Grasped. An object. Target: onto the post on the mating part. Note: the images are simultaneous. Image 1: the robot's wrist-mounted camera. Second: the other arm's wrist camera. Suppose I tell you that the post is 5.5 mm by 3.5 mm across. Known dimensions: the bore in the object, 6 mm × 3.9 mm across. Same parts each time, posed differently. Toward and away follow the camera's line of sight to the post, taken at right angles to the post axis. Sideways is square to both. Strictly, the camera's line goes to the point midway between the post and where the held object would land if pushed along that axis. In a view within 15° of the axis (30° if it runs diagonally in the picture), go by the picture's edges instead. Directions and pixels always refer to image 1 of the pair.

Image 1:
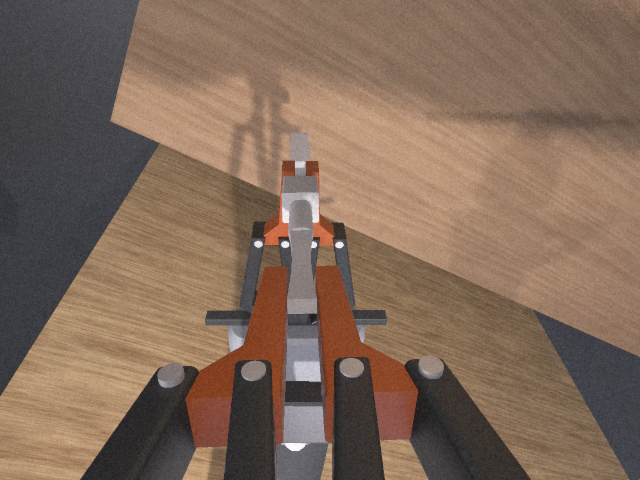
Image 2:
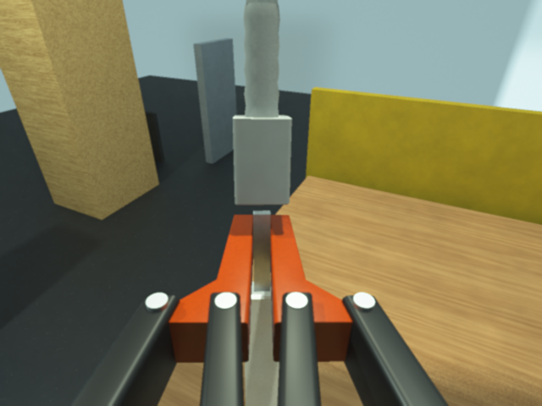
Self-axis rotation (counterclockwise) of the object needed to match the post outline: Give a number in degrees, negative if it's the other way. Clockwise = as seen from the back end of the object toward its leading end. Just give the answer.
0
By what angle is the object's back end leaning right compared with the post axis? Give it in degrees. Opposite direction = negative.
0
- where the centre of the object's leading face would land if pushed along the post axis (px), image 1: [300, 186]
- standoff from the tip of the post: 4.9 mm

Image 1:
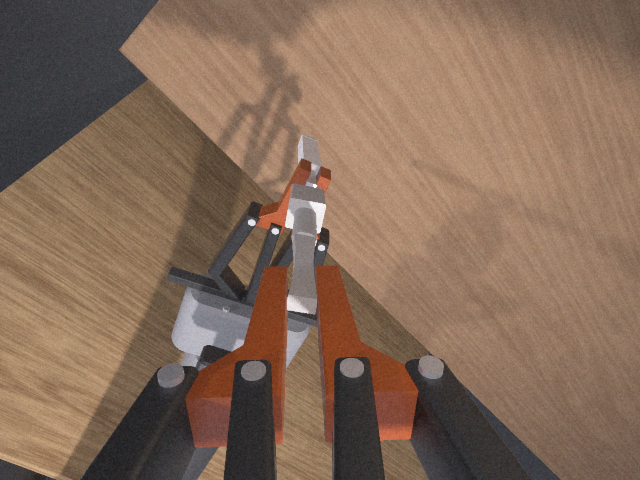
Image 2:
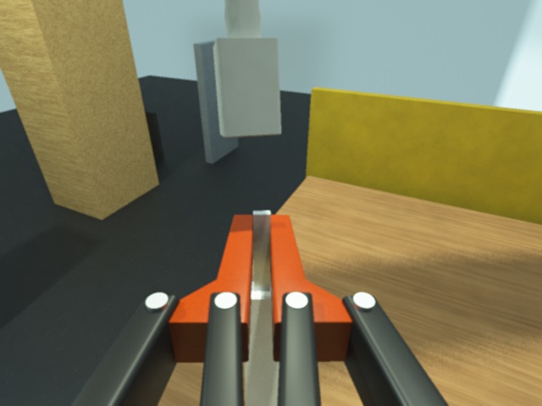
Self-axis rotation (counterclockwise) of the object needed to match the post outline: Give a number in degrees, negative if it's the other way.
-10
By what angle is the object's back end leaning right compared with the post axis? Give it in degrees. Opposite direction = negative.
-1
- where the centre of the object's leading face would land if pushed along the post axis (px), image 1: [305, 183]
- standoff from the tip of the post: 24.5 mm

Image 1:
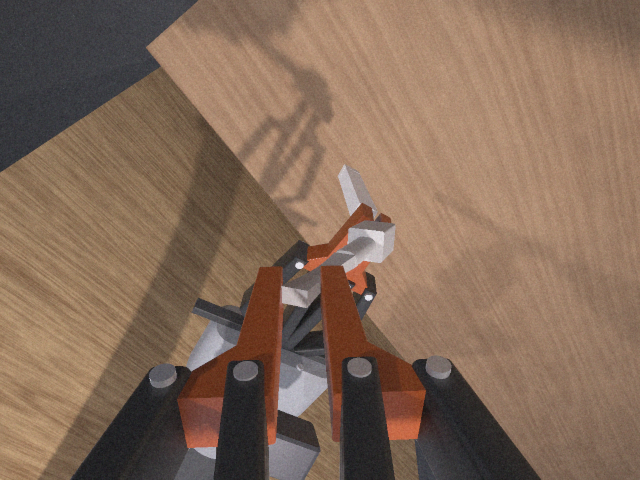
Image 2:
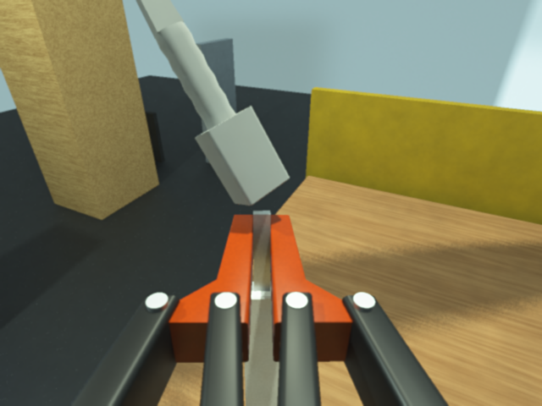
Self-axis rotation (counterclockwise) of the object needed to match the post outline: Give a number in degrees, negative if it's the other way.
-28
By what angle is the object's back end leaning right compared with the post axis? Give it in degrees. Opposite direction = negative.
-17
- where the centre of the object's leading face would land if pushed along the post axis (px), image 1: [376, 230]
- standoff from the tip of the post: 6.0 mm

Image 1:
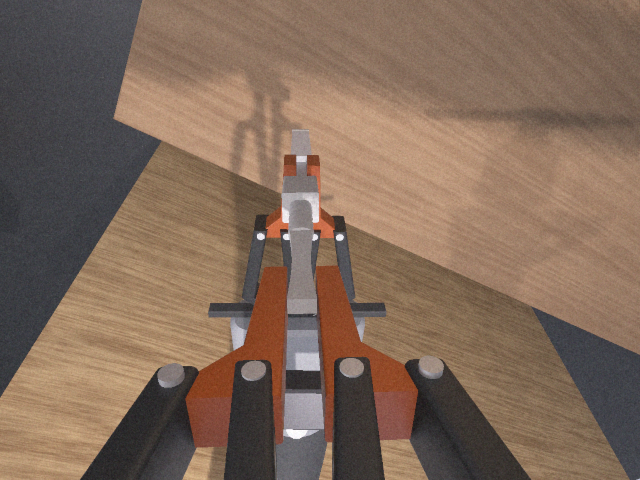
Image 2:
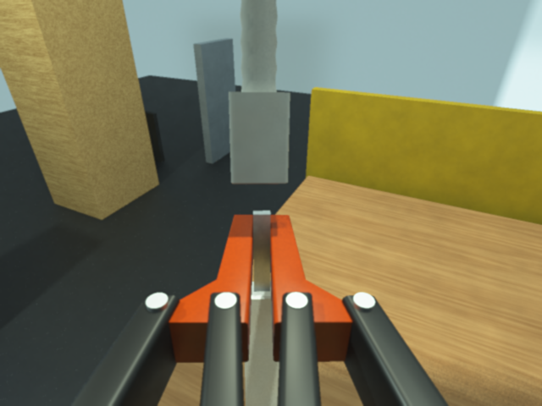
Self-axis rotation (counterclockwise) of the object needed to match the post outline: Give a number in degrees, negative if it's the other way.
0
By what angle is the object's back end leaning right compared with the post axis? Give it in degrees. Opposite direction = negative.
0
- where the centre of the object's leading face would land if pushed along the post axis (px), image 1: [300, 182]
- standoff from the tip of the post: 11.7 mm
